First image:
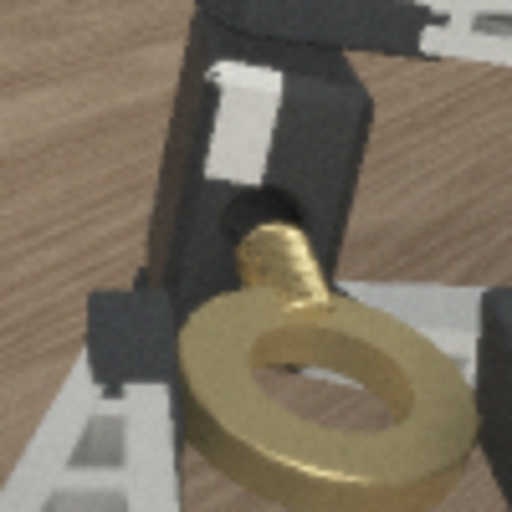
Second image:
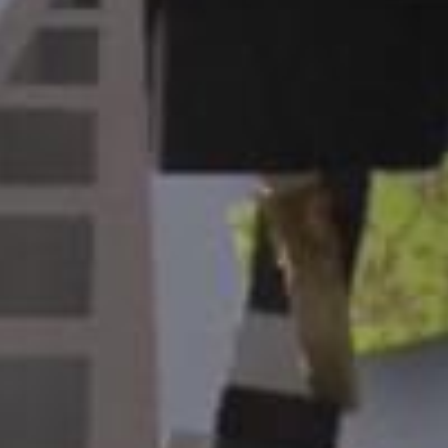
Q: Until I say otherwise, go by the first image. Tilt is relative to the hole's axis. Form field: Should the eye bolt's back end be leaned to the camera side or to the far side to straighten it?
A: The back end should be leaned 18.3° to the camera side.
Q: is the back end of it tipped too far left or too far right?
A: right
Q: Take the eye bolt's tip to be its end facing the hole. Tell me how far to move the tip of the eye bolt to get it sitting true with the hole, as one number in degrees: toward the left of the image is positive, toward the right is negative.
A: -2.7°
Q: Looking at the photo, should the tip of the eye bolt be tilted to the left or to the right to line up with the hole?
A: To the right.
